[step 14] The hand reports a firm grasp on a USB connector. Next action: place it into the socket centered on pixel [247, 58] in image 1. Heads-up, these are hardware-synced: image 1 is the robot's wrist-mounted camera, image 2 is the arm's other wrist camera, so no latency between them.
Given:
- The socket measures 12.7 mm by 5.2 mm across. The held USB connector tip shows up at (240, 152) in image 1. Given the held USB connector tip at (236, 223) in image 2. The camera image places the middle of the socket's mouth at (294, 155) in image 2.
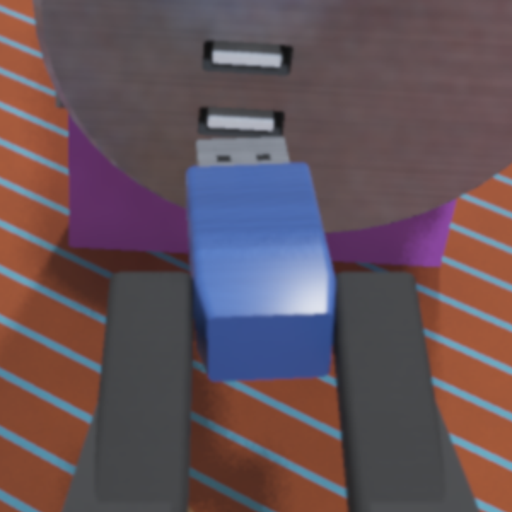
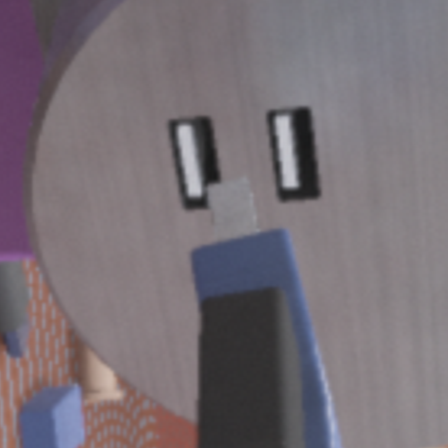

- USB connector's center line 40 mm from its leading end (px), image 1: (266, 326)
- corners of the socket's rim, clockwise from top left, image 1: (203, 39), (293, 45), (290, 76), (201, 70)
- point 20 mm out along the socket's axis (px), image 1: (248, 143)
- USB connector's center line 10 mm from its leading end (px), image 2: (248, 280)
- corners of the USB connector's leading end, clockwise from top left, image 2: (205, 185), (246, 175), (266, 260), (227, 269)
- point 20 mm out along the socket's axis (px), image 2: (293, 255)
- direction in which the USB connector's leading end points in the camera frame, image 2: [-0.12, -0.66, 0.74]
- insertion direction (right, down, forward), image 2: [0.03, -0.64, 0.77]
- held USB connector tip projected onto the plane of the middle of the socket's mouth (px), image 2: (240, 156)
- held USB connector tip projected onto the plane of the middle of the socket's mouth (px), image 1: (239, 93)

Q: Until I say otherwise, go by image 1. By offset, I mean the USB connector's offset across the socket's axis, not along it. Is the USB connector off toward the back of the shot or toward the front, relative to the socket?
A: Toward the back

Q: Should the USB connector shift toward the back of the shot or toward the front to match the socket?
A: Toward the front

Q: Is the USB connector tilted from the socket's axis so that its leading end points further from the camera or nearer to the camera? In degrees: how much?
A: further, 8°

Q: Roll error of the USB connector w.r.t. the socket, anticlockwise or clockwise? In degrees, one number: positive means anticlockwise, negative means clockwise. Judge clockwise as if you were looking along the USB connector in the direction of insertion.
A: 4

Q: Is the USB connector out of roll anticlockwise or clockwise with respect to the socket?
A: anticlockwise

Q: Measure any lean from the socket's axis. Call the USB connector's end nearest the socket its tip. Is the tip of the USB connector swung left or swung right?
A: It's swung left.

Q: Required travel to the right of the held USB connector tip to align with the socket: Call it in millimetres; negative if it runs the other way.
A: 1

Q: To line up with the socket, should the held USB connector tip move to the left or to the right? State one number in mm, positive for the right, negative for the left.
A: 1
